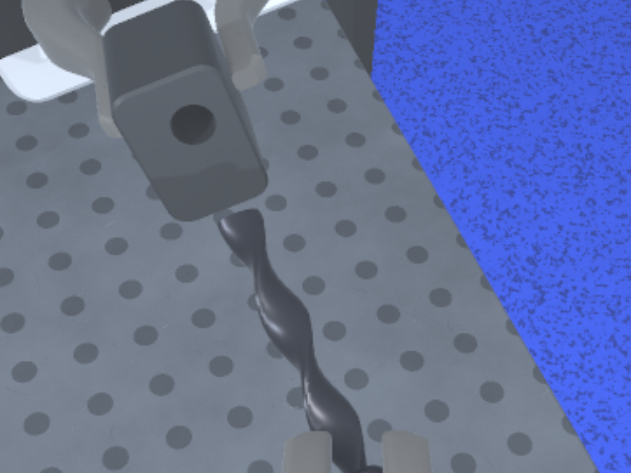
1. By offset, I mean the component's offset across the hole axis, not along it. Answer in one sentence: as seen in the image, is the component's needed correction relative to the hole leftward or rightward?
Its needed correction is leftward.

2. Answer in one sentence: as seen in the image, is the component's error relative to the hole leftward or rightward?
Its error is rightward.

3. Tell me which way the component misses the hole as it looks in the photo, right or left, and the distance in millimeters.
Right, 3.4 millimeters

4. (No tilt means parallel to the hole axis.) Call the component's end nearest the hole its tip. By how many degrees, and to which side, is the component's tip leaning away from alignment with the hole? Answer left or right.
9.6 degrees, left

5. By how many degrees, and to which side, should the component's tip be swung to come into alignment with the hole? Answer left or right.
9.6 degrees, right

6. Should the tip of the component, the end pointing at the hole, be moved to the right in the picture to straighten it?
Yes

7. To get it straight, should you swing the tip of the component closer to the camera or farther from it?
farther

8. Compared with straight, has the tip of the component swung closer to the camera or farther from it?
closer

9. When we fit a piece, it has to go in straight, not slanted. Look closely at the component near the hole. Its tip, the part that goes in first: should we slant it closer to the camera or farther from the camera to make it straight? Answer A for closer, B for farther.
B

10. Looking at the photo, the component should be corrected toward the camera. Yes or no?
Yes

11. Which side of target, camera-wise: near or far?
Far.
